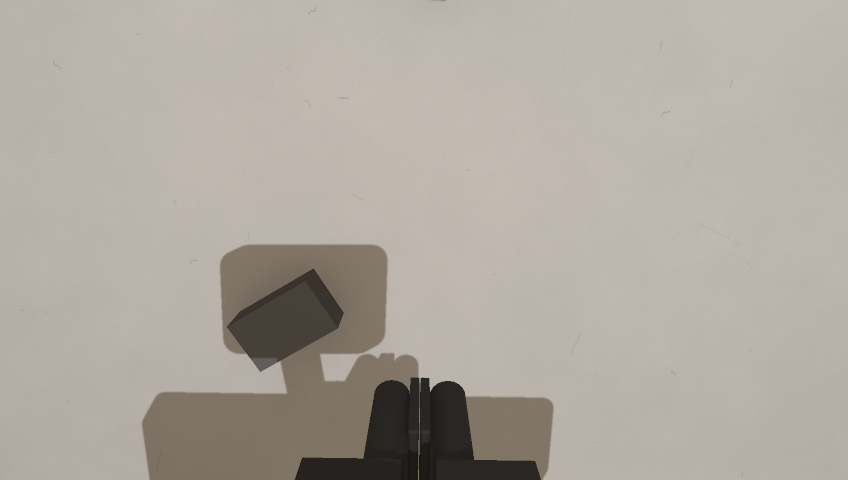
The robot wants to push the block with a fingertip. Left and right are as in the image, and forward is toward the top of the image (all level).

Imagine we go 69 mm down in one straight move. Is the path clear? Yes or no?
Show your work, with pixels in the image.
Path of the gripper's tip: (419, 411) to (421, 311)
Height above the table: 62 mm to -7 mm
After 63 mm, a finger hits the table at (426, 293).
Answer: No
